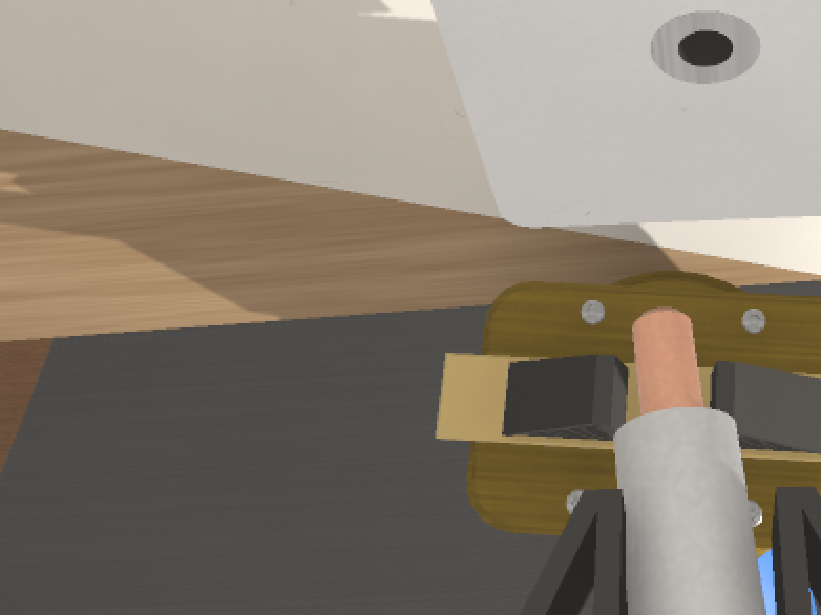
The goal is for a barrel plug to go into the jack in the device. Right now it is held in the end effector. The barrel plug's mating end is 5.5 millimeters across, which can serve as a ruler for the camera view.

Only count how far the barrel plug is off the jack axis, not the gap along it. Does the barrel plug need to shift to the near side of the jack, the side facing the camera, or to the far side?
near
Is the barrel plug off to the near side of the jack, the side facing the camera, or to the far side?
far
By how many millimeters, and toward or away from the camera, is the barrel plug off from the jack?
3.1 mm away from the camera.
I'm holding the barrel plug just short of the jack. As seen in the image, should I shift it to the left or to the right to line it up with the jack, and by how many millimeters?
To the right, 5.1 mm
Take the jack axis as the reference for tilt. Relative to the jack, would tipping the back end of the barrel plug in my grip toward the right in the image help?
No
